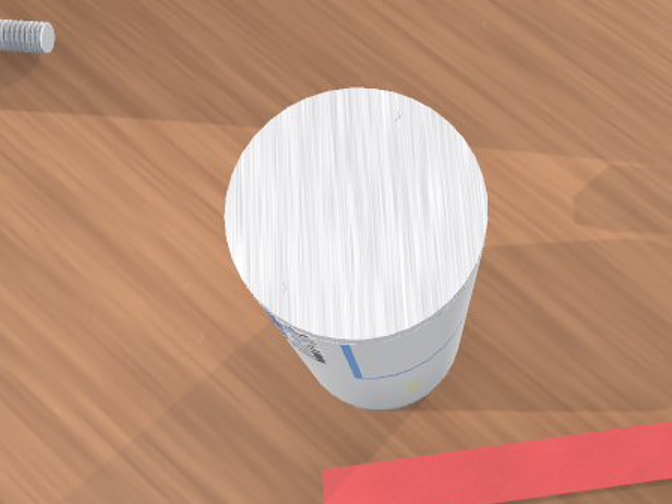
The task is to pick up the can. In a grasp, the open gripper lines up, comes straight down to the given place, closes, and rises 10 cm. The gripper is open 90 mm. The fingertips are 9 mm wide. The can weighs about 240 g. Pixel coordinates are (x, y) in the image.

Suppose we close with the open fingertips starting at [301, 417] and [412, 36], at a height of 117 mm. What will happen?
It's held firmly, and lifts cleanly.
